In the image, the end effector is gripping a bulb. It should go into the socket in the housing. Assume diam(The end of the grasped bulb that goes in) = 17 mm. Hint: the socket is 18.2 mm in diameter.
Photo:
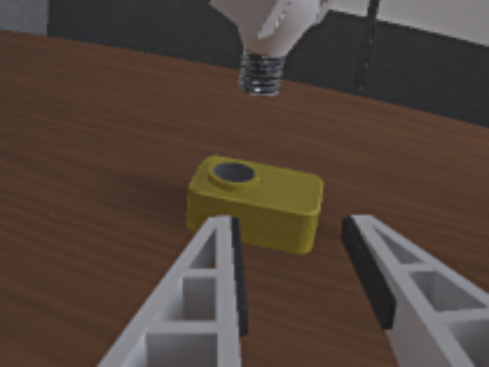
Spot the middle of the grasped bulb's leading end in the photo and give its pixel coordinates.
(258, 89)
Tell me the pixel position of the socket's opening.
(234, 171)
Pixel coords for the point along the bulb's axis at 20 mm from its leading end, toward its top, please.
(266, 41)
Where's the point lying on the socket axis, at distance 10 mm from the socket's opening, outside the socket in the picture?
(236, 151)
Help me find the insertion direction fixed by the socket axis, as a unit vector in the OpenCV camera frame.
[-0.11, 0.87, 0.48]
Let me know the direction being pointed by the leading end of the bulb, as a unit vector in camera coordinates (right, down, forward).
[-0.16, 0.86, 0.49]
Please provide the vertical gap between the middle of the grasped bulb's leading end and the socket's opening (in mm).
39.5 mm
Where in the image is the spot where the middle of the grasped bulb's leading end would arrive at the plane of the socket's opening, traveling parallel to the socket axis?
(246, 176)
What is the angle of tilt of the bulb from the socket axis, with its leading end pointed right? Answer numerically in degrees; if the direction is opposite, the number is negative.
-2.3
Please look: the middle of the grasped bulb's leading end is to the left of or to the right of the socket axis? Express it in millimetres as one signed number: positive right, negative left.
+5.4
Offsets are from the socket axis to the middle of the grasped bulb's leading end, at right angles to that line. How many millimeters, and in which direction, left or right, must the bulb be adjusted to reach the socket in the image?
5.4 mm, left
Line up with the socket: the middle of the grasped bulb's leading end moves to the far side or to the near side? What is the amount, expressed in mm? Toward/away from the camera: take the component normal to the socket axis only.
Far side, 2.4 mm
